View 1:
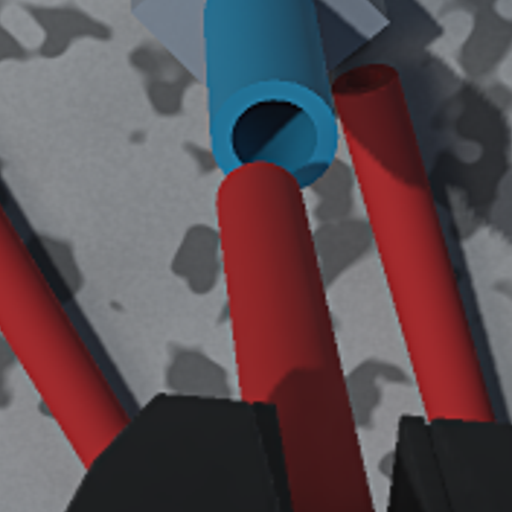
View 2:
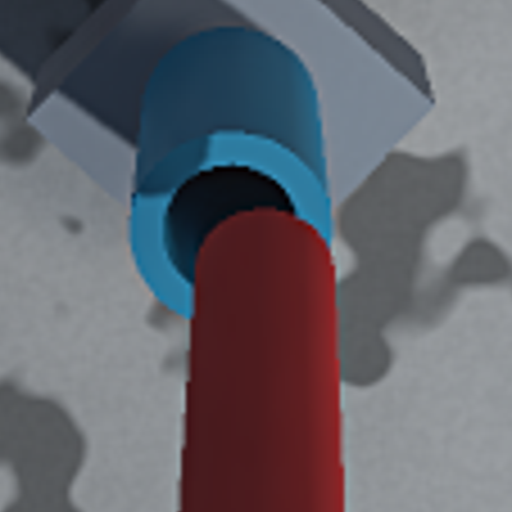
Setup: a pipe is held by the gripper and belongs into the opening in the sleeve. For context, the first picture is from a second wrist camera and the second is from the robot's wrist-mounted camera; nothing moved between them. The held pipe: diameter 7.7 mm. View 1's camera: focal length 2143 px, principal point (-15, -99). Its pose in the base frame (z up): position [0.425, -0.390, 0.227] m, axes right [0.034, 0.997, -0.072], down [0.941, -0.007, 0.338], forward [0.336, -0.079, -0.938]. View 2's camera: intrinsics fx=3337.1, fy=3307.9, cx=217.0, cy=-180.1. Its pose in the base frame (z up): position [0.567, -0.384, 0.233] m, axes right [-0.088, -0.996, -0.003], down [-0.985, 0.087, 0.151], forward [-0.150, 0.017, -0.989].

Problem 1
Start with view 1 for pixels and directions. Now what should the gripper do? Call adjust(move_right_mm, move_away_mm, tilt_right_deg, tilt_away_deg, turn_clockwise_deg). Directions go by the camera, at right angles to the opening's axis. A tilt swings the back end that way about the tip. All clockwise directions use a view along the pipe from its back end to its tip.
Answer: adjust(2.0, -0.4, -2, 4, 0)

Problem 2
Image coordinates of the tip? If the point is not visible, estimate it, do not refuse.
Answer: (259, 202)

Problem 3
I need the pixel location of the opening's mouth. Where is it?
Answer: (274, 138)

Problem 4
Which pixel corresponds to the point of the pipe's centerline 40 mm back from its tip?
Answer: (299, 427)

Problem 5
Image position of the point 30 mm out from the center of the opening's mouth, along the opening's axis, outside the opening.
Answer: (294, 302)

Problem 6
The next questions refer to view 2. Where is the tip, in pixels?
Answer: (264, 274)

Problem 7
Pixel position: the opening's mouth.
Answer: (230, 230)

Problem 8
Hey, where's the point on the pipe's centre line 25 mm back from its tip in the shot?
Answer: (262, 463)

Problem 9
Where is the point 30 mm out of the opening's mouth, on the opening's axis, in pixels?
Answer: (231, 395)

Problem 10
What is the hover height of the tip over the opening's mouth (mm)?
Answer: 11.6 mm

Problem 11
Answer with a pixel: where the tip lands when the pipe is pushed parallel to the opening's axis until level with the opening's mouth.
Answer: (262, 218)

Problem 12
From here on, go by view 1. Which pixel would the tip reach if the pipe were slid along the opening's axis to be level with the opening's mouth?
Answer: (253, 144)

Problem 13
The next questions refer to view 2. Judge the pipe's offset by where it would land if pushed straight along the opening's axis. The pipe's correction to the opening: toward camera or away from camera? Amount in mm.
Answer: Away from camera, 0.7 mm.

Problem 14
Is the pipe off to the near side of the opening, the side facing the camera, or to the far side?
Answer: near
